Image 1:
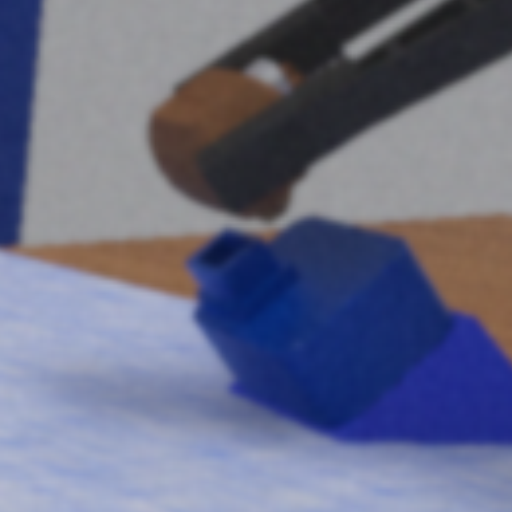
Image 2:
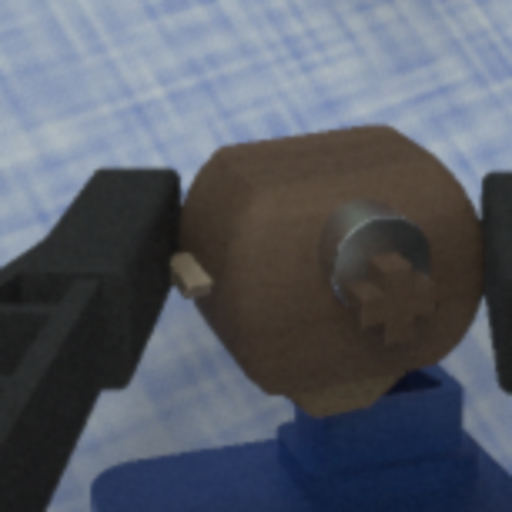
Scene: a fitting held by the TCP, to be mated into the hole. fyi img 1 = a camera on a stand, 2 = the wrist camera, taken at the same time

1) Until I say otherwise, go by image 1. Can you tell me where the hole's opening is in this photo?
(222, 250)
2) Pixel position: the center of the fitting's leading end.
(271, 216)
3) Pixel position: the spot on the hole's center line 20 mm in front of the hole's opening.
(166, 169)
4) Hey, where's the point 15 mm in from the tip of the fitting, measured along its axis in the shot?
(234, 152)
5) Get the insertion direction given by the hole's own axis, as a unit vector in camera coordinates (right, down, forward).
[0.51, 0.72, 0.46]
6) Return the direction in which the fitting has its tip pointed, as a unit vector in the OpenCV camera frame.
[0.46, 0.73, 0.50]
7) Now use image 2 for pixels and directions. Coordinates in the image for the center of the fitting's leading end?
(335, 404)
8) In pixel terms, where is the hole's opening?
(377, 379)
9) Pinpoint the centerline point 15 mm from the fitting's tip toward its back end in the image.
(330, 273)
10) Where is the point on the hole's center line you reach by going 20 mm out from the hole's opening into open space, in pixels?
(379, 212)
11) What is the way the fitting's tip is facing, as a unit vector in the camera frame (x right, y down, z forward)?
[0.03, 0.95, 0.33]
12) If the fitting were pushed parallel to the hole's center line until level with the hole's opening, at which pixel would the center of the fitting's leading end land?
(335, 424)
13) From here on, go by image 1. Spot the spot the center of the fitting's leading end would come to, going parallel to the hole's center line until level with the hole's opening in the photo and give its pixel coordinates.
(277, 225)
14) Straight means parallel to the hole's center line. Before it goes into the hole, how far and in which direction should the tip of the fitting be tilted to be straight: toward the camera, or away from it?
2° toward the camera
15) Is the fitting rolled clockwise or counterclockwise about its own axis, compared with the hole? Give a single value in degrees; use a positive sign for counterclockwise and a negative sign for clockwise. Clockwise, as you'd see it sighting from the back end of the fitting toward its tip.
1
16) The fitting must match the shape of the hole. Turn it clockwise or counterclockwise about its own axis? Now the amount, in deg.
1° clockwise
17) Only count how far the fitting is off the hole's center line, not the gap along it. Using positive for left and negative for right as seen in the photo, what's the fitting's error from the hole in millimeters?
-11.6 mm
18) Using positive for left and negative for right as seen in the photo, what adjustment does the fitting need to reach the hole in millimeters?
+11.6 mm
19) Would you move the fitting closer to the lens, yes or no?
No
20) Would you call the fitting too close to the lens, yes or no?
Yes
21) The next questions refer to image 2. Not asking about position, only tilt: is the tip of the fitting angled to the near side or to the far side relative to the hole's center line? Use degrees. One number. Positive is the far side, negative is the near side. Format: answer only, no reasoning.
3
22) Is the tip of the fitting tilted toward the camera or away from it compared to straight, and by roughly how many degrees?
Away from the camera, 3°
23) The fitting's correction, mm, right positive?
4.6 mm
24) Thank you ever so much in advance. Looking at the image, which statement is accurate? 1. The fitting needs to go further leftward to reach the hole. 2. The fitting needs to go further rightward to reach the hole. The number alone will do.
2
